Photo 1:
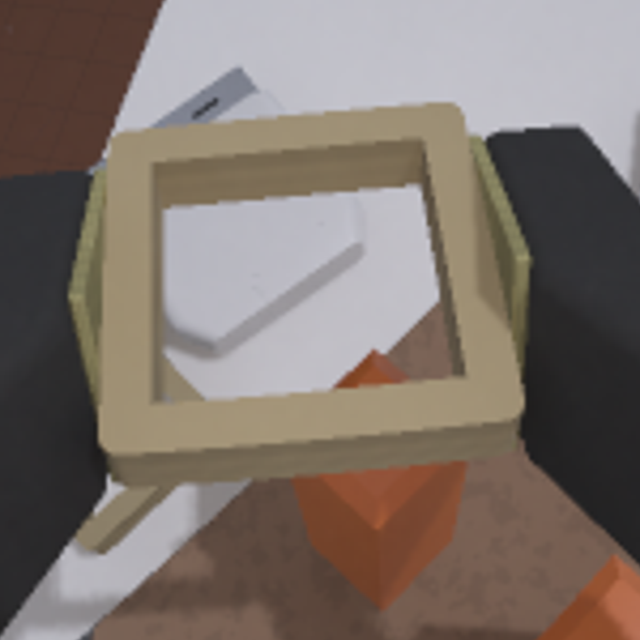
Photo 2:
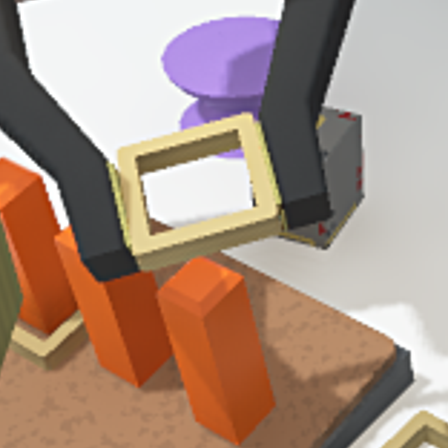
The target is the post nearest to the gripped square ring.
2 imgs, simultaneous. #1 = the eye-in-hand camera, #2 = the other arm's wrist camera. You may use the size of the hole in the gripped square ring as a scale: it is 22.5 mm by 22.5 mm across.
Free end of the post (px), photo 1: [375, 430]
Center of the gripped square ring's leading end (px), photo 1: [301, 305]
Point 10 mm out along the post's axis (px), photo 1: [373, 394]
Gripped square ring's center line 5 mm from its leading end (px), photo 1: [298, 271]
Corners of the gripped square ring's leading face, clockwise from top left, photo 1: [121, 178], [456, 148], [517, 455], [115, 491]
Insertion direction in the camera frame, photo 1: [0.12, 0.51, 0.85]
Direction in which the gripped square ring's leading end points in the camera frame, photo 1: [0.08, 0.60, 0.79]
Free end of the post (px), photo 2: [197, 278]
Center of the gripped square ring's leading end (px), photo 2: [201, 199]
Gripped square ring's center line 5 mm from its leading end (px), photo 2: [195, 184]
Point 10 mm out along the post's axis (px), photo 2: [189, 247]
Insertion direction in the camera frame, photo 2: [0.10, 0.75, 0.65]
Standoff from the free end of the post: 0.0253 m
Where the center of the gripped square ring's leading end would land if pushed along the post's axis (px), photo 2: [222, 280]
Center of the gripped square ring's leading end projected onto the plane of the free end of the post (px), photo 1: [321, 413]
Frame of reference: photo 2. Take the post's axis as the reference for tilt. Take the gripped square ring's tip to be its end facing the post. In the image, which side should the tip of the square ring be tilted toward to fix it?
Left
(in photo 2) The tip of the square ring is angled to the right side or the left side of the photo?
It is angled to the right side.
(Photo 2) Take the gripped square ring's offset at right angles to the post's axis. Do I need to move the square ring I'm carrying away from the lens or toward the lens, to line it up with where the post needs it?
I need to move it away from the lens.
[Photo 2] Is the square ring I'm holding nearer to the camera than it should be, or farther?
It's nearer than it should be.
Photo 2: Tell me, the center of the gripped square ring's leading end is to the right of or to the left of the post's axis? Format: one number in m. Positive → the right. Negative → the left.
0.0051
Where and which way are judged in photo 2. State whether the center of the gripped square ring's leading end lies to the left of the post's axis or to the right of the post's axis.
Right
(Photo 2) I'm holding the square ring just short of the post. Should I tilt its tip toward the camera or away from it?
Toward the camera.
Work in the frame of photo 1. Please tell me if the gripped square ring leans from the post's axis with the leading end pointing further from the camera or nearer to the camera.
Nearer
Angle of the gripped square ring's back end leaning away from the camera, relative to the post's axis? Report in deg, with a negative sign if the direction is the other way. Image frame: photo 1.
6
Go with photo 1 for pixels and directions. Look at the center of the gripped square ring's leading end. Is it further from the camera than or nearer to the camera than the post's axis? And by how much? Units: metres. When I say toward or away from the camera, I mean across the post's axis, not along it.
0.0025 m further
